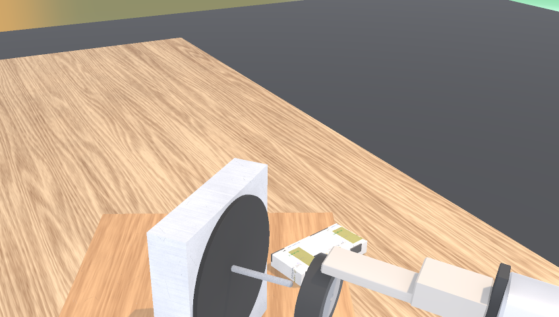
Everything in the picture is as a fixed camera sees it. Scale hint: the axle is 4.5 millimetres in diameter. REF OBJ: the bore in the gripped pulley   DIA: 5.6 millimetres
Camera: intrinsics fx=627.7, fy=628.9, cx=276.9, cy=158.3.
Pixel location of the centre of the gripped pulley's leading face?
[308, 289]
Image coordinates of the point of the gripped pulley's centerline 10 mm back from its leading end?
[323, 294]
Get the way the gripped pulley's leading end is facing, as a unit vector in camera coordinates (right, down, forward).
[-0.91, -0.26, 0.32]
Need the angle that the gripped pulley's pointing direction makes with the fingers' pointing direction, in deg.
0°
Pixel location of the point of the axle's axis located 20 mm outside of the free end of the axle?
[320, 292]
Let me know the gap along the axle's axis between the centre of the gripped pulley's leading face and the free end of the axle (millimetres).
12.8 mm
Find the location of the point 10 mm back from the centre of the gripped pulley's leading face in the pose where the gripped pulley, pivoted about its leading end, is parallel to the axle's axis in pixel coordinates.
[323, 293]
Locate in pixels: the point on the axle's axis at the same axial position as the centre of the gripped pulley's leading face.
[310, 289]
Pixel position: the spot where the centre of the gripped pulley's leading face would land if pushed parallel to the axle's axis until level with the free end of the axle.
[290, 284]
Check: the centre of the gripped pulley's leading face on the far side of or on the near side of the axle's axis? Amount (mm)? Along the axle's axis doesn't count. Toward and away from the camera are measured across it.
Hard to tell from this view: somewhere between 9.0 mm to the near side and 1.0 mm to the far side. I'd look again from closer, or from another side.
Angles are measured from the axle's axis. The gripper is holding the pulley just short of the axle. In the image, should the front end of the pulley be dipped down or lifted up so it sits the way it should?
down
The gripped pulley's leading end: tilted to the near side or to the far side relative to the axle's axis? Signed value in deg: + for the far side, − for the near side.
-3
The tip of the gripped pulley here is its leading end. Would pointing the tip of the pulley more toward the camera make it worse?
Yes
